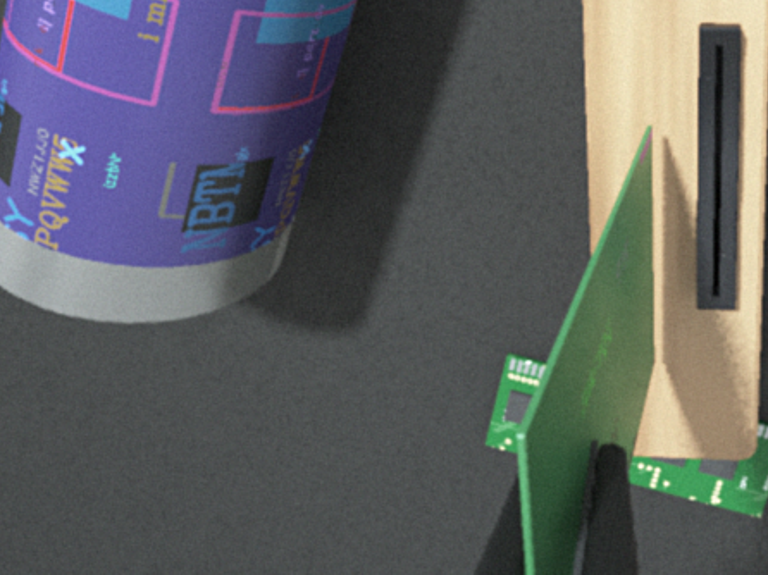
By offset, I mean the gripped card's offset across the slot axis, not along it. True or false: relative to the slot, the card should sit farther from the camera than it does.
False

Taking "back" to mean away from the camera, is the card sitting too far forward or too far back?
too far back

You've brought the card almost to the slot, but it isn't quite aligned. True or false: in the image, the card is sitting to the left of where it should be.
True

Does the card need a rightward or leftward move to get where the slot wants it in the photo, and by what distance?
Rightward, 11.6 mm

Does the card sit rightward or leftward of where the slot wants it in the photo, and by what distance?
Leftward, 11.6 mm

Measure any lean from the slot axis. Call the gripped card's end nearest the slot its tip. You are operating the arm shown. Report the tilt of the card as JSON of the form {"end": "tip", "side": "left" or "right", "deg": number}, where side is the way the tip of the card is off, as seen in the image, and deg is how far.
{"end": "tip", "side": "right", "deg": 3}

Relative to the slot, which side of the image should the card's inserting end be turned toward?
Left

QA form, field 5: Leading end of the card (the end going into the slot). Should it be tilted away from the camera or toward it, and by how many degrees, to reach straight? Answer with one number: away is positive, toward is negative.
2°

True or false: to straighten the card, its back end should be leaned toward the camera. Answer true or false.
true

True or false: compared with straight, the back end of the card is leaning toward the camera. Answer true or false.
false
